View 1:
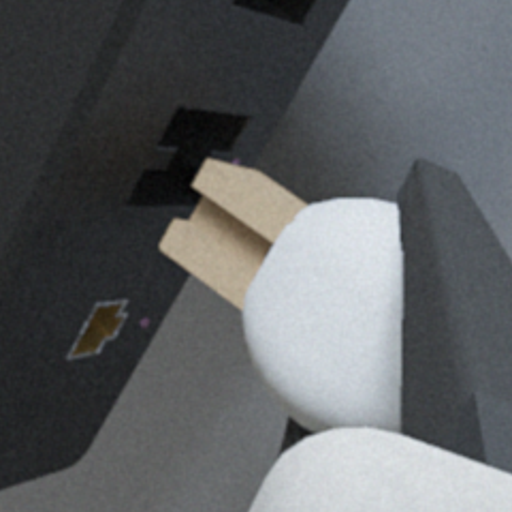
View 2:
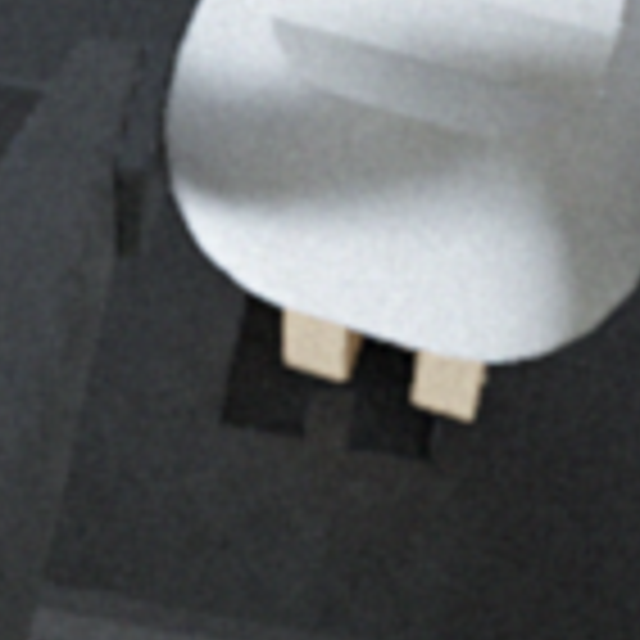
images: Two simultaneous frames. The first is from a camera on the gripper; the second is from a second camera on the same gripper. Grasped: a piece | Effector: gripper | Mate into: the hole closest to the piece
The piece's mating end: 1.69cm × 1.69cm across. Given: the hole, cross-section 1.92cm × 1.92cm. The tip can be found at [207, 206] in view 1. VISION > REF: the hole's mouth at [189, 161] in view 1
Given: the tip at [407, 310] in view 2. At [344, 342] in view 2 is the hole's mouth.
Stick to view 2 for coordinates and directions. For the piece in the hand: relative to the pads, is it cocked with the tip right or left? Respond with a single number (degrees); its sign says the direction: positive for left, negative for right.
0
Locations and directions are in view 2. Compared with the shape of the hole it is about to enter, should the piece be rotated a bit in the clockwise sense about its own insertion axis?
No
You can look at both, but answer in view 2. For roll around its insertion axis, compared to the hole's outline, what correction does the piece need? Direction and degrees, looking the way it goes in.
Counterclockwise 8°
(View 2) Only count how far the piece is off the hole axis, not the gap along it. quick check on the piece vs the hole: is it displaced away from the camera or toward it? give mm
away from the camera, 2.7 mm
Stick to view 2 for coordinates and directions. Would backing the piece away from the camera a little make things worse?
Yes
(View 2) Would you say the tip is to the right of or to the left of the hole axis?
right
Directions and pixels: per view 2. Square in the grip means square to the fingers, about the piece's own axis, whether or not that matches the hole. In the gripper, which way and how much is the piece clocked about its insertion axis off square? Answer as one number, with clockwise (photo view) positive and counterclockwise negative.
16°
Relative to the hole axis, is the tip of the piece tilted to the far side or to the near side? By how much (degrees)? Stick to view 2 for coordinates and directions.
4 deg to the near side
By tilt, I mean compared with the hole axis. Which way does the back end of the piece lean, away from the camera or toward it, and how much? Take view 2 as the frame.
Away from the camera, 4 degrees.
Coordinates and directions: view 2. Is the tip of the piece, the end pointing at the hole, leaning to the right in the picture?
Yes
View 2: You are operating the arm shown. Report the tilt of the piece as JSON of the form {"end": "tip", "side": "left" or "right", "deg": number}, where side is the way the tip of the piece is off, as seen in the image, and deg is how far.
{"end": "tip", "side": "right", "deg": 6}
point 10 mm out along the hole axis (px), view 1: [228, 197]
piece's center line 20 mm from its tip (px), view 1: [298, 271]
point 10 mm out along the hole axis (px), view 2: [354, 308]
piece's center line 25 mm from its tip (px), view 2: [420, 184]
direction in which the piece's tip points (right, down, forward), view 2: [-0.05, 0.48, 0.87]
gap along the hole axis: 6.1 mm
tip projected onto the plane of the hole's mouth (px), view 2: [399, 331]
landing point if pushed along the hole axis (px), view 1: [184, 184]
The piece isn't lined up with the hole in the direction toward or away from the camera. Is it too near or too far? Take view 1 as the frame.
Too far
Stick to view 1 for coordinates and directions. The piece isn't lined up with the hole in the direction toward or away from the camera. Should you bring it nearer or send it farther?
Nearer
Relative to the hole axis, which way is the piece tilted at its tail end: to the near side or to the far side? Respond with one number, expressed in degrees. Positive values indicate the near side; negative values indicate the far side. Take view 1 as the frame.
-2
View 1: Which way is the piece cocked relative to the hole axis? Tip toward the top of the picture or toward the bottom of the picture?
down
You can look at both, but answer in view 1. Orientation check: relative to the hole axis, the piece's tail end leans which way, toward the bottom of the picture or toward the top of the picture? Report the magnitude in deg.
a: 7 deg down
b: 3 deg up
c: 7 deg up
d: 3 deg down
c
